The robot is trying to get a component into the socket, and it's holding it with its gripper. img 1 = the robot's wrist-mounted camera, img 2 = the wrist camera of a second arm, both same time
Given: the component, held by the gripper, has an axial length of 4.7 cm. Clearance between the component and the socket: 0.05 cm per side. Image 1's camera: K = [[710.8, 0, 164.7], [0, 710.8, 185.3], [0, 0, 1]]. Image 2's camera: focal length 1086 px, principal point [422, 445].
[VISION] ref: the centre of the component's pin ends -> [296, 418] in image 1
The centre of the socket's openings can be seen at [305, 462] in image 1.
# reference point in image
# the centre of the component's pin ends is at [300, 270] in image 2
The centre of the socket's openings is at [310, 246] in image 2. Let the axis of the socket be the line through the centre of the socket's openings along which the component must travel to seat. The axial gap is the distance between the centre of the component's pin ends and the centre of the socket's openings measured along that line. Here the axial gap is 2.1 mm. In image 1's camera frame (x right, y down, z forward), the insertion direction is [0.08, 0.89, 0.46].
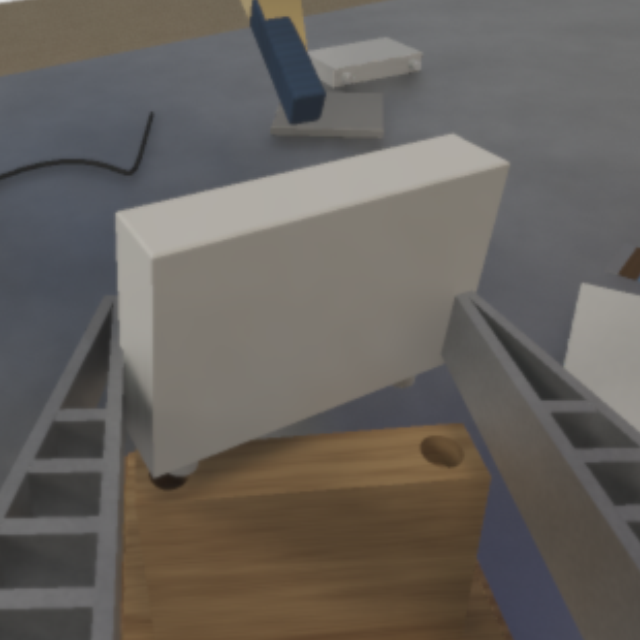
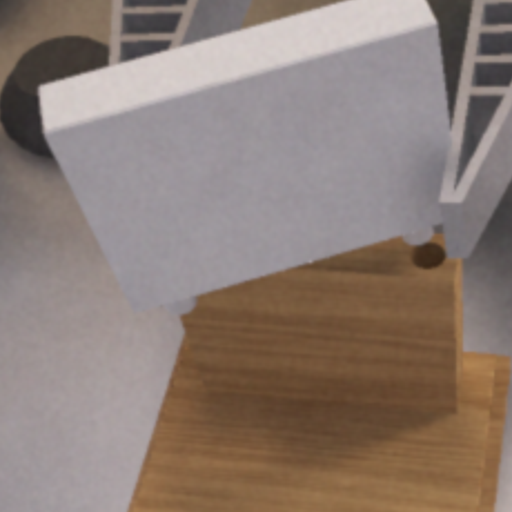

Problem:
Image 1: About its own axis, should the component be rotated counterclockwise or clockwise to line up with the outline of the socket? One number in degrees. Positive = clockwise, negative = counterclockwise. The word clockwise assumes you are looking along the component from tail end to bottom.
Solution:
24
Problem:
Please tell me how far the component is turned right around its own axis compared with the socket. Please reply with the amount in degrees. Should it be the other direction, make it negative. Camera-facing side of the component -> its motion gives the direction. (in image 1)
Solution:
24
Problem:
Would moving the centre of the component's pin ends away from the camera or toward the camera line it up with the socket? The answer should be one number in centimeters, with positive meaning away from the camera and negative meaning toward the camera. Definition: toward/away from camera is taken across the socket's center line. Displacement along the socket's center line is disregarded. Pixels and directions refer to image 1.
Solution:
-0.78
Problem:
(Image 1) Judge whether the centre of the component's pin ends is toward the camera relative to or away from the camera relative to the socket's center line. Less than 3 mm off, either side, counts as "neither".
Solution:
Away
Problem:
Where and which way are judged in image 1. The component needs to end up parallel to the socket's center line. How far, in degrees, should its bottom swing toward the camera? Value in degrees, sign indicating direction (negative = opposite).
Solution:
1
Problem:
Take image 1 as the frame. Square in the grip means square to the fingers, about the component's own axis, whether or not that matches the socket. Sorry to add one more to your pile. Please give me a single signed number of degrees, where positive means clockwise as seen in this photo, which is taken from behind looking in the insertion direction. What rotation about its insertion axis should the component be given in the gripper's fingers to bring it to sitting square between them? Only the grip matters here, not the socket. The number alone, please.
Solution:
24
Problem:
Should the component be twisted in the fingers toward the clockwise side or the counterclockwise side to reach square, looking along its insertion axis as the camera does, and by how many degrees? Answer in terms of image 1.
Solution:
the clockwise side, 24 degrees
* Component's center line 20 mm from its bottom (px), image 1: [307, 330]
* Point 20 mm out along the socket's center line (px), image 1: [306, 371]
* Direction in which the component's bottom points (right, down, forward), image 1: [0.00, 0.88, 0.48]
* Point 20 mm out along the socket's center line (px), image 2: [295, 169]
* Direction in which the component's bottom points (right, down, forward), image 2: [0.12, 0.57, 0.81]
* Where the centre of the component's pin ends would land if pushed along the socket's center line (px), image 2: [302, 277]
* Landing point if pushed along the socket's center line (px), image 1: [296, 426]
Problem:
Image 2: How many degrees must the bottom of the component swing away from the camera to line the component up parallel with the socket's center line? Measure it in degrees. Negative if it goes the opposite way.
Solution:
3
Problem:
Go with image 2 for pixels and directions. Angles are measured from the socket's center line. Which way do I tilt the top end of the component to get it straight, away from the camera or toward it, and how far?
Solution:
Toward the camera, 3 degrees
